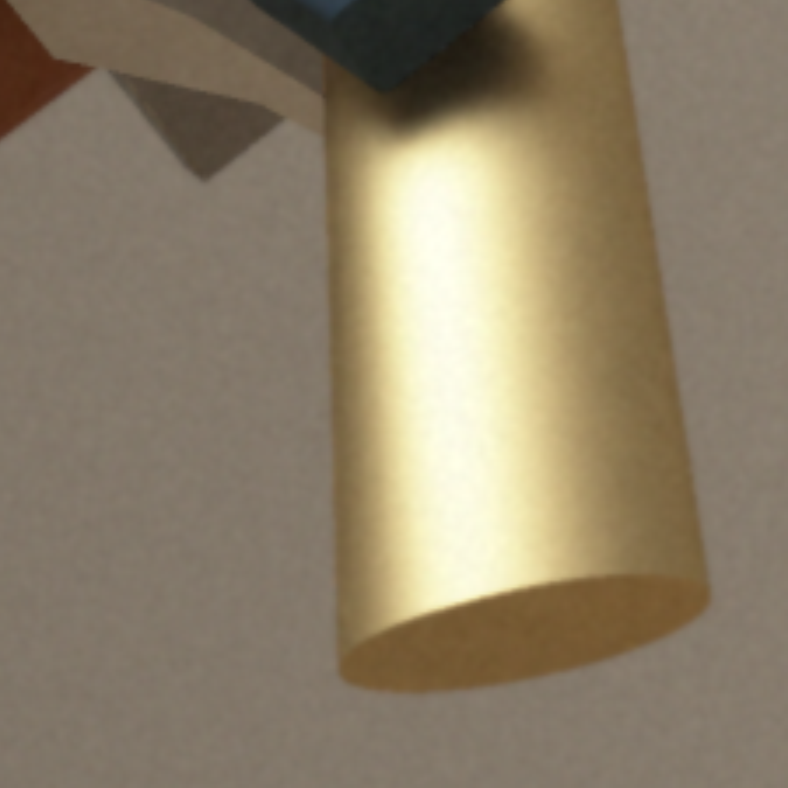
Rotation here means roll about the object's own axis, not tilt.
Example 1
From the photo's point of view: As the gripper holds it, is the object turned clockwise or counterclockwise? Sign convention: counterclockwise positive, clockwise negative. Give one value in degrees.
-16.4
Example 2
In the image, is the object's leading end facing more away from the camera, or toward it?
toward
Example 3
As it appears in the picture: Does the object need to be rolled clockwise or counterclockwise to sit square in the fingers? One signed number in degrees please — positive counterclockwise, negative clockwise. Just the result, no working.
16.4
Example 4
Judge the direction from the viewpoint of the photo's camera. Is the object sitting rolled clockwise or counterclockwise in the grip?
clockwise
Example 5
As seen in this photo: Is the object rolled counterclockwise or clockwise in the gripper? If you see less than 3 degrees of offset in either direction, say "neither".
clockwise
